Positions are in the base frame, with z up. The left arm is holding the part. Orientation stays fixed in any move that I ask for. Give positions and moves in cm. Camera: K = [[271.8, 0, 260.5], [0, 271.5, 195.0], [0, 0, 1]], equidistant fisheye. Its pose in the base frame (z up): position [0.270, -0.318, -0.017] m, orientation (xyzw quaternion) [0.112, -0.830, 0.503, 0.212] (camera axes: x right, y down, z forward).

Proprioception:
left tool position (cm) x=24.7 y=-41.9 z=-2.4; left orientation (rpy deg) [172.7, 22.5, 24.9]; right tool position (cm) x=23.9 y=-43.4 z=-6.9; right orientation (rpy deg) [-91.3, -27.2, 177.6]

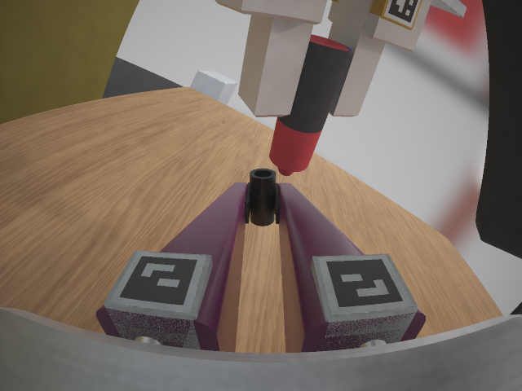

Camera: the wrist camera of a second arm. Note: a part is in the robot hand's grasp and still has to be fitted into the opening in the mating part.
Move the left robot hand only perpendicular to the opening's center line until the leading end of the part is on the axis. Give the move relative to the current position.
x=0.8 y=-0.1 z=-0.4
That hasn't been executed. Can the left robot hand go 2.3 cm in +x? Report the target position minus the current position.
x=2.3 y=0.0 z=0.0
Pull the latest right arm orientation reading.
[-91.3, -27.2, 177.6]
